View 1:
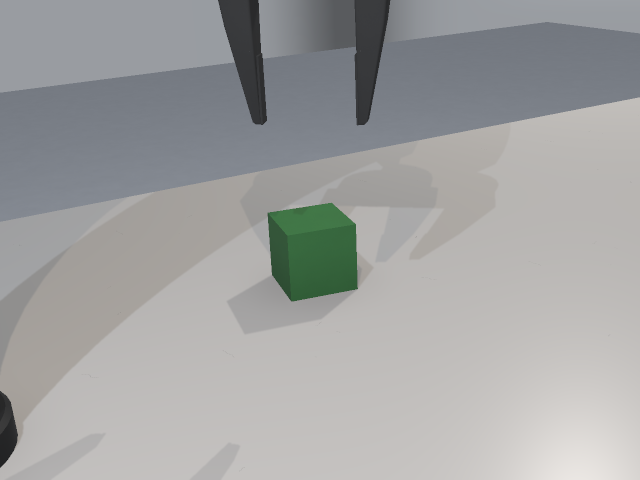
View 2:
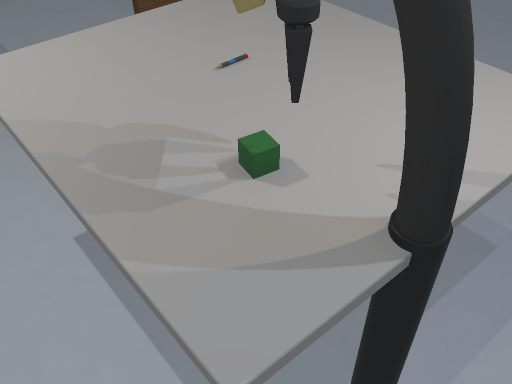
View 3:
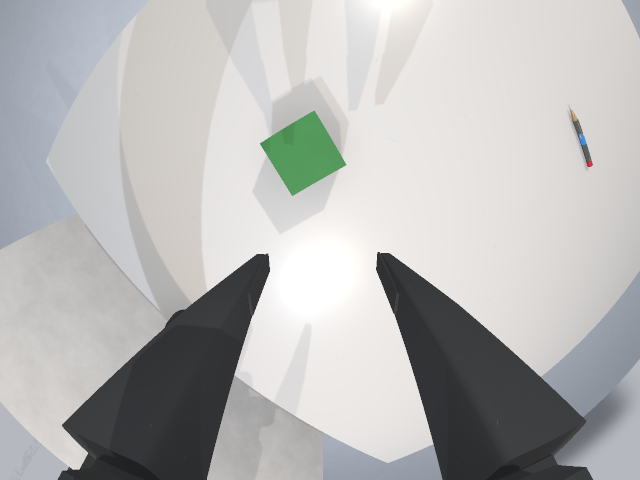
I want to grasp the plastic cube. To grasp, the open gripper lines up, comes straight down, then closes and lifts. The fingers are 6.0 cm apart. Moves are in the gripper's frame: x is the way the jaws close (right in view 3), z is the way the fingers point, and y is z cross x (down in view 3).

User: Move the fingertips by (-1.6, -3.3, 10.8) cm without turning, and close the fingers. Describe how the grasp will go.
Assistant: It slips out as the fingers close.

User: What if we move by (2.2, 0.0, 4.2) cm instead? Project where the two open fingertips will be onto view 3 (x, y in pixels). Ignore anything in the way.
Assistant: (311, 236) and (396, 236)

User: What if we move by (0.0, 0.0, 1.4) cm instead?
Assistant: (273, 252) and (372, 251)
